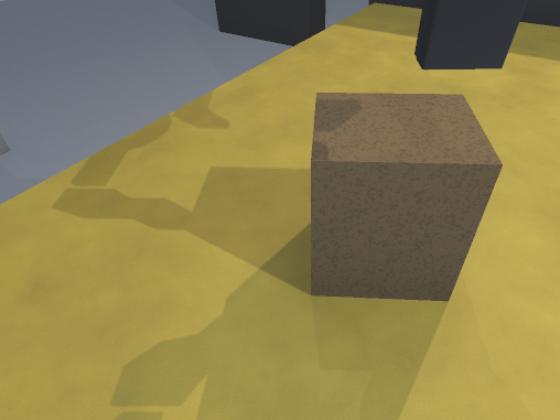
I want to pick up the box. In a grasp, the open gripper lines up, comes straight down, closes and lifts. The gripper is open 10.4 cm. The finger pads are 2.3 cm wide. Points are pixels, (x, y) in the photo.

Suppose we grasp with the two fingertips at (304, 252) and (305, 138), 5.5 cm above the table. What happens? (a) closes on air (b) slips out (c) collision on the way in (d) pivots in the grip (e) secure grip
e
